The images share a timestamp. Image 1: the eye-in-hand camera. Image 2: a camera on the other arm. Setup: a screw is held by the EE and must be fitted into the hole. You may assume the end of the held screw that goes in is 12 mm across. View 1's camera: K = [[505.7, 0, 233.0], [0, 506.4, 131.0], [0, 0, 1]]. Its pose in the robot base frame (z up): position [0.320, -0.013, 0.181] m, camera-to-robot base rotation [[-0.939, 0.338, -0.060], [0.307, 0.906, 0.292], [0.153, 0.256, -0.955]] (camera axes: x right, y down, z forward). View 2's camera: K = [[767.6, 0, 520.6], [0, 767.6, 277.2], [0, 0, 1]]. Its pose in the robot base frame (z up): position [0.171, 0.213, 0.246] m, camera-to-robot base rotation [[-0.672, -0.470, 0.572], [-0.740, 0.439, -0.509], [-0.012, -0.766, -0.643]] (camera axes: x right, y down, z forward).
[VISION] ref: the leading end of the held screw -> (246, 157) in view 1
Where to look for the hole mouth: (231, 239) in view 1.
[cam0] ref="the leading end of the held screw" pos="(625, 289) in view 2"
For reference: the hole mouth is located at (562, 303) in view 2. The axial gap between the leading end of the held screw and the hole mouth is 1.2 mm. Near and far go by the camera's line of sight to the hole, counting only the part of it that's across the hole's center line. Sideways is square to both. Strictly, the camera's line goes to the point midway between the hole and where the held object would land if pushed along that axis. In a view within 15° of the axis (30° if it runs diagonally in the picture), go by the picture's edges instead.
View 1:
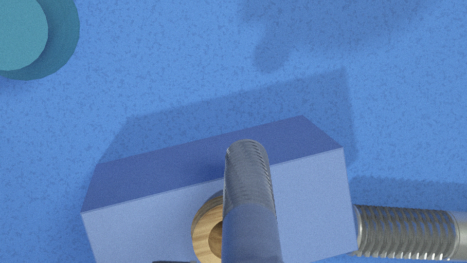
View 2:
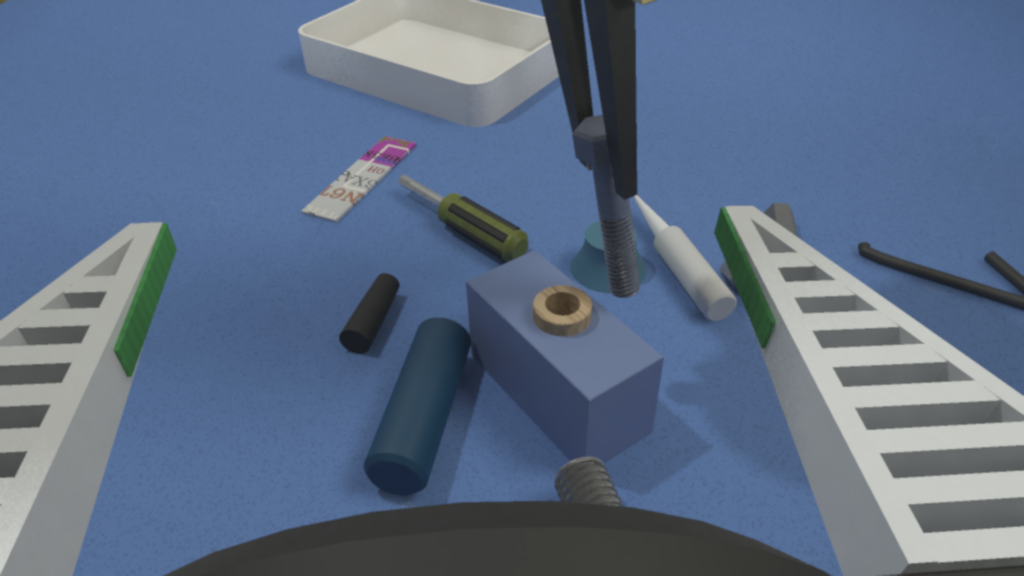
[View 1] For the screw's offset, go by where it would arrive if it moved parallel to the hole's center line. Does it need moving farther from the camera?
Yes.

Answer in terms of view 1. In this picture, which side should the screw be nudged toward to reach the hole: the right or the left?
It should be nudged toward the left.

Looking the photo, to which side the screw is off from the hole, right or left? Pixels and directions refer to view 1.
Right

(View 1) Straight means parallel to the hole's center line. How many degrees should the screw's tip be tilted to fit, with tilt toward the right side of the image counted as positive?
-11°

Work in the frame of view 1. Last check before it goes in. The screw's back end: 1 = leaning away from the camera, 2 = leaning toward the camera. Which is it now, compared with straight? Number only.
1

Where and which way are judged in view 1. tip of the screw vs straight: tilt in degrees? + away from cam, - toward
-3°
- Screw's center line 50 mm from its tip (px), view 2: (609, 174)
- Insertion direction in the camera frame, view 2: [0.01, 0.77, 0.64]
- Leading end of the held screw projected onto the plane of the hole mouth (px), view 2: (624, 291)
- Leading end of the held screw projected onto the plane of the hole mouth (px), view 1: (245, 156)

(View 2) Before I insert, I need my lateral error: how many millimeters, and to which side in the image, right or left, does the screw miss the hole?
23.4 mm, right

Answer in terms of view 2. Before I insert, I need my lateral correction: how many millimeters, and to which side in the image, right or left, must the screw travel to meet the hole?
23.4 mm, left
